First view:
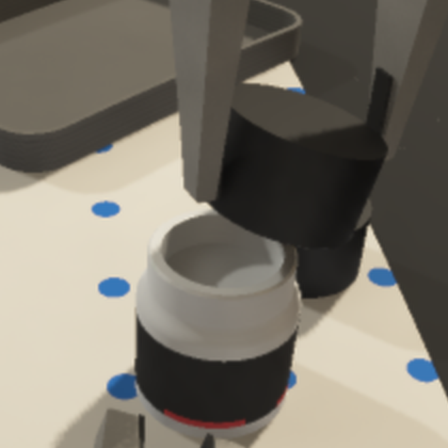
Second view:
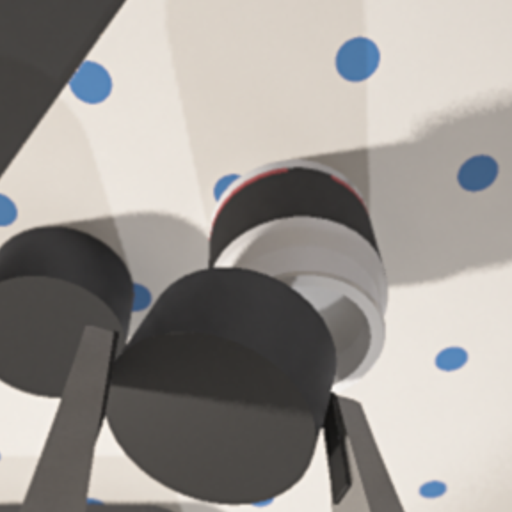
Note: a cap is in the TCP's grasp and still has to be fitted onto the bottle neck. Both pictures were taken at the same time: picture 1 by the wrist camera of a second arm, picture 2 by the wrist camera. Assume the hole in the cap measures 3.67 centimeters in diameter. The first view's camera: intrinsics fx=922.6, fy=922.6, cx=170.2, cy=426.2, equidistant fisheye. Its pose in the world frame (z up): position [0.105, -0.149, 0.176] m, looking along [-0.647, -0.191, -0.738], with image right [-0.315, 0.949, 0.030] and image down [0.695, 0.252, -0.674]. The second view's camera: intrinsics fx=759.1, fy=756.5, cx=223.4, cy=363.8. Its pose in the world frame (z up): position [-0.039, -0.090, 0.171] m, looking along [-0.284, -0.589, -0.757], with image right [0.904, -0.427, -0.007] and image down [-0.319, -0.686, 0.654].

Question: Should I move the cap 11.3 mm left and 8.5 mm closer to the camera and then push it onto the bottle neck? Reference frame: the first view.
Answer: No. Tilt the cap's back end 13° left and 10° closer to the camera, pivoting on its leading end. Then make that move, and guide it straight on.
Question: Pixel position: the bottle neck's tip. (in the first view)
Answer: (222, 249)
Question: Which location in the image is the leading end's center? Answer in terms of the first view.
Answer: (275, 205)
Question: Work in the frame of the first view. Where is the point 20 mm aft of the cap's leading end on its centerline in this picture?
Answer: (302, 131)
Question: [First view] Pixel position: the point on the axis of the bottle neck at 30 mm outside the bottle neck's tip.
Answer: (231, 140)
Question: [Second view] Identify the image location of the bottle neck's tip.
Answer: (301, 342)
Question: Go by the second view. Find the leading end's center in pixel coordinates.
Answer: (239, 353)
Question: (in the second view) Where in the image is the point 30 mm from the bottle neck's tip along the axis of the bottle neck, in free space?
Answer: (313, 444)
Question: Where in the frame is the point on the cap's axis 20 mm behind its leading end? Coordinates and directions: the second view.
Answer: (211, 413)
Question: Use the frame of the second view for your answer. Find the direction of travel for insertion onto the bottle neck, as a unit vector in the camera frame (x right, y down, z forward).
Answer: [0.01, -0.65, 0.76]
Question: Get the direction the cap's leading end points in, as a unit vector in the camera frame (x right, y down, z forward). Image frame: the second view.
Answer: [0.27, -0.57, 0.78]
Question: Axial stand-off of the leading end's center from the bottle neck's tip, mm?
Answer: 8.5 mm
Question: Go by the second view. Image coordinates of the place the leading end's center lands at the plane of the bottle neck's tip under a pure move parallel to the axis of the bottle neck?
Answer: (238, 327)
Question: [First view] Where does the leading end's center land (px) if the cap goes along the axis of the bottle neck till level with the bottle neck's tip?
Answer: (271, 234)
